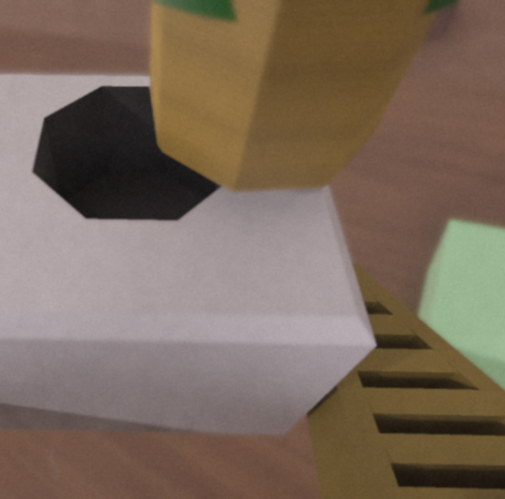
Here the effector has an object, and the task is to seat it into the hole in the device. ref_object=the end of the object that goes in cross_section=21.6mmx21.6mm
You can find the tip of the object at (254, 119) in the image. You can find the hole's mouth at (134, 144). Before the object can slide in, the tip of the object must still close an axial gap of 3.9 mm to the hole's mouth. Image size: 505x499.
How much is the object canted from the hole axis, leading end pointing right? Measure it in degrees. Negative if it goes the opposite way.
0
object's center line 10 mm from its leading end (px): (277, 26)
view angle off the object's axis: 53°
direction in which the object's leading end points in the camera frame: [0.00, 0.58, 0.82]
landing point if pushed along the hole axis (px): (247, 147)
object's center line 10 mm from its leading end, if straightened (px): (277, 26)
